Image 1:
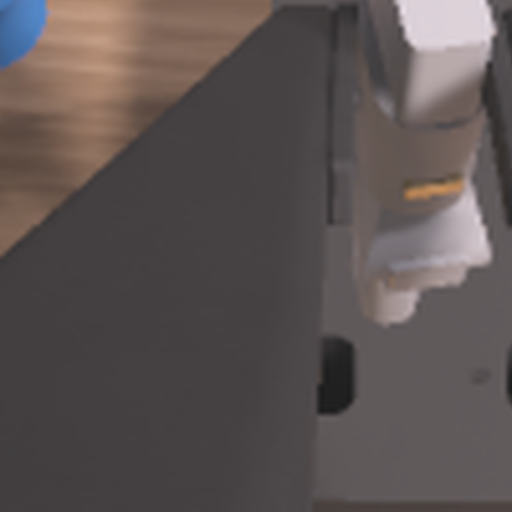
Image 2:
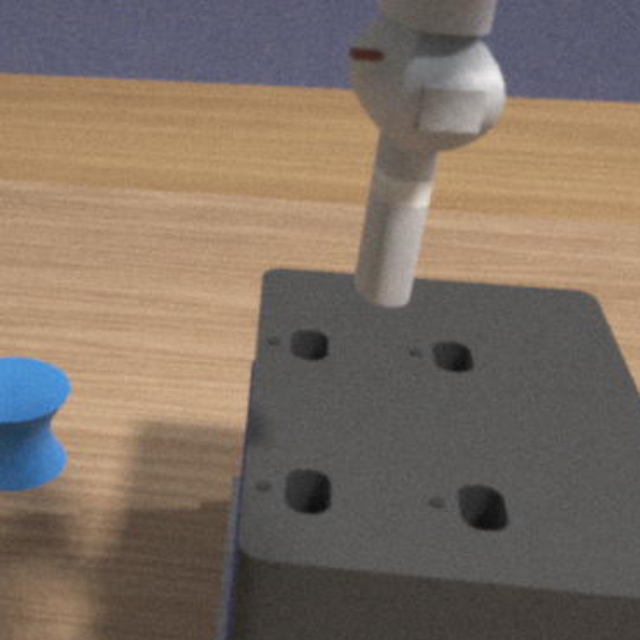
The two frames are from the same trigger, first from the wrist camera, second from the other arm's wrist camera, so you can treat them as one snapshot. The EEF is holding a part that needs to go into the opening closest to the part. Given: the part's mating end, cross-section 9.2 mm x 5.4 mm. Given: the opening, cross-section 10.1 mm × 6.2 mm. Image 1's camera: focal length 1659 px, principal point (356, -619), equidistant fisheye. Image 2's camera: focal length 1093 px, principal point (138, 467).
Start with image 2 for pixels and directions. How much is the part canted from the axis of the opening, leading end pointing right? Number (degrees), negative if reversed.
-1.4

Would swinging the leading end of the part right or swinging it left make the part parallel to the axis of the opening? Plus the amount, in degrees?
right, 1.4°

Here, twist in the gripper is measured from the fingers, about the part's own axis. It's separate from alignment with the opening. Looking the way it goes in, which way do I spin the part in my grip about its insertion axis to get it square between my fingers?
Clockwise

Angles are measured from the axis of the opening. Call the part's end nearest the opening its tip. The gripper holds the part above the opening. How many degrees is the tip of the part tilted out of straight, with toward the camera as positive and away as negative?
+5.0°

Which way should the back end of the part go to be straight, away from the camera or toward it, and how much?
Toward the camera, 5.0 degrees.

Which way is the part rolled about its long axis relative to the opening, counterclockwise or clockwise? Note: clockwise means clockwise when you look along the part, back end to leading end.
counterclockwise

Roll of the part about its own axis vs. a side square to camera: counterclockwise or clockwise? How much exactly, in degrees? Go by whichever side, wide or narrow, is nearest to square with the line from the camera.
counterclockwise, 19.0°
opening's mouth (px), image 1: (328, 374)
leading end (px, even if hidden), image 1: (383, 284)
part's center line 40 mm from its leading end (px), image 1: (415, 67)
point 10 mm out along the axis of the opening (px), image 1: (328, 347)
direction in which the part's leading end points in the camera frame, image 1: [-0.05, 0.84, 0.54]
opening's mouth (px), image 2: (308, 491)
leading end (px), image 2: (380, 292)
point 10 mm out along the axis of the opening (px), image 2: (316, 429)
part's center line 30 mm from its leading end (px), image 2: (431, 23)
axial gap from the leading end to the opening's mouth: 30.2 mm
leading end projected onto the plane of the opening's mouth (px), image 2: (347, 494)
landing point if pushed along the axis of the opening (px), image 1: (375, 375)

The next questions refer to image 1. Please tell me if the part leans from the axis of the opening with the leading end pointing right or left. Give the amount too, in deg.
left, 1.8°

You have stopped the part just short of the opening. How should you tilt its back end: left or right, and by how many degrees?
Left, 1.8°

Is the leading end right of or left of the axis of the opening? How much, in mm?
right, 5.2 mm

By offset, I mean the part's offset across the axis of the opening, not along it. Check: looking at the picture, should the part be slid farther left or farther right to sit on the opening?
Farther left
